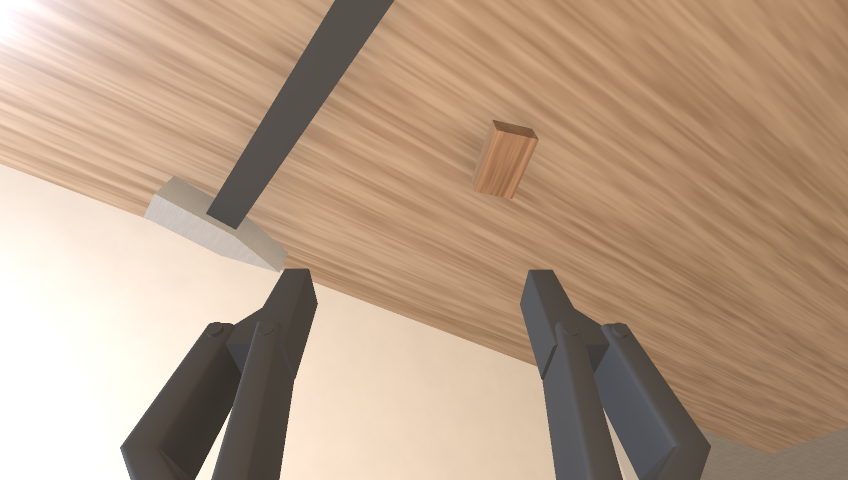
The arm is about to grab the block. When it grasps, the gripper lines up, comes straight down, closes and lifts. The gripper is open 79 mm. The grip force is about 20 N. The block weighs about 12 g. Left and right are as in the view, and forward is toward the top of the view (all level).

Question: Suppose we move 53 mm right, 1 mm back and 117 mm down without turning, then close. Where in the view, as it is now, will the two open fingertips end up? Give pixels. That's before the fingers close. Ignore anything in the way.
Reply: (441, 152) and (567, 153)

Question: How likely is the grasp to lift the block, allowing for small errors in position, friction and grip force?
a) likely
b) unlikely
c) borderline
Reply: a
